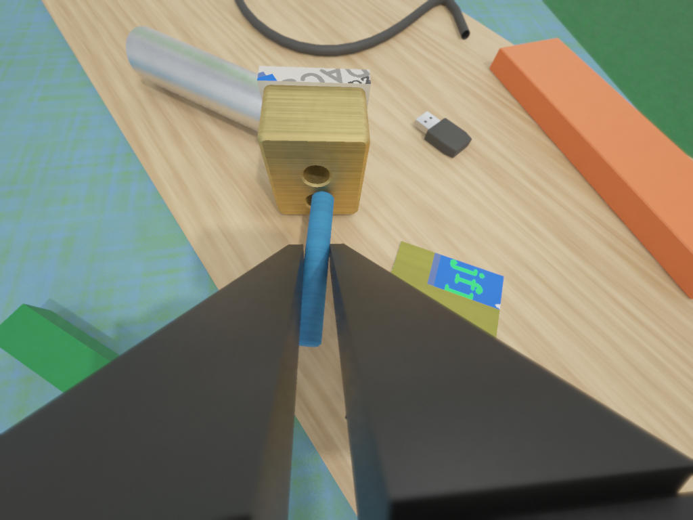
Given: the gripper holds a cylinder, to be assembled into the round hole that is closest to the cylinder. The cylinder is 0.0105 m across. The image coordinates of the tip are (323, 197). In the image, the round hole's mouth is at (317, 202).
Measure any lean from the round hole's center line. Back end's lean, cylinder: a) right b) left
b

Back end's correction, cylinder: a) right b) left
a
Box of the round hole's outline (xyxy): [306, 195, 329, 209]
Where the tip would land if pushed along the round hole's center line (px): (323, 196)
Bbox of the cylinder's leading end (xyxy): [314, 191, 332, 202]
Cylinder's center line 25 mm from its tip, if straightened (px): (323, 243)
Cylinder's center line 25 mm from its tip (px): (318, 243)
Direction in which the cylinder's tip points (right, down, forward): [0.06, -0.91, 0.40]

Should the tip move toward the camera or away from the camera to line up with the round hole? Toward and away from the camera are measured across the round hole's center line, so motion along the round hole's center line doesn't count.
Away

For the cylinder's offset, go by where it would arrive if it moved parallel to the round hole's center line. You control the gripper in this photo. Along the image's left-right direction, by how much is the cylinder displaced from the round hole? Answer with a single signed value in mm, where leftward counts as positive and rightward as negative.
-2.5 mm

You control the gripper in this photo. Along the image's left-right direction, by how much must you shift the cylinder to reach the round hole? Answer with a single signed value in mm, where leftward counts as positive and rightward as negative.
+2.5 mm
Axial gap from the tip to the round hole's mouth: 0.5 mm
